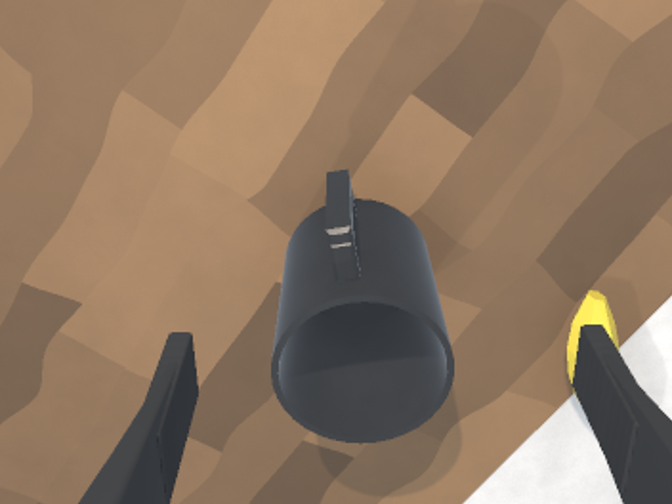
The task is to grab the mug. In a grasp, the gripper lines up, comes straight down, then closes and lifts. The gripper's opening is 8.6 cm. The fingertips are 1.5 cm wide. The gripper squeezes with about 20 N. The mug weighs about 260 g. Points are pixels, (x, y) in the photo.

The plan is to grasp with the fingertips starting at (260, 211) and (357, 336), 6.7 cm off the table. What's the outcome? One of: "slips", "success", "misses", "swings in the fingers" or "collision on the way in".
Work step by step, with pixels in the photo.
Way in: clear.
The fingers overlap it by 3.1 cm from their tips.
Width at the pads: 0.4 cm
Once gripped, the pads press on it about 10° from head-on.
Weight: about 260 g
Center of mass: (357, 294), 3.6 cm horizontally from the middle of where it's gripped
The pads can hold that.
Answer: success
